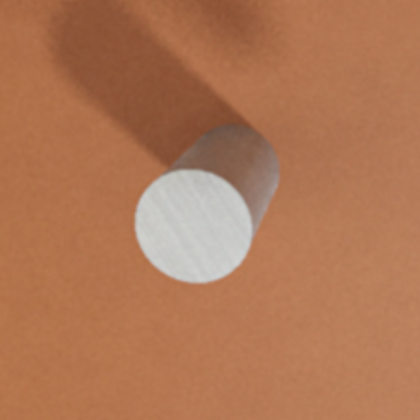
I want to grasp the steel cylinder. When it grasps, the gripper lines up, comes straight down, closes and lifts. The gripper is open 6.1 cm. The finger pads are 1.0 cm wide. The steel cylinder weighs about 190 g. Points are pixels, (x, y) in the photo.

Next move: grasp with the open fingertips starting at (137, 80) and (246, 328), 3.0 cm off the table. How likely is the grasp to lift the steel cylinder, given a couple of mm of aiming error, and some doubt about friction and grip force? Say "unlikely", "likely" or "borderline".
borderline
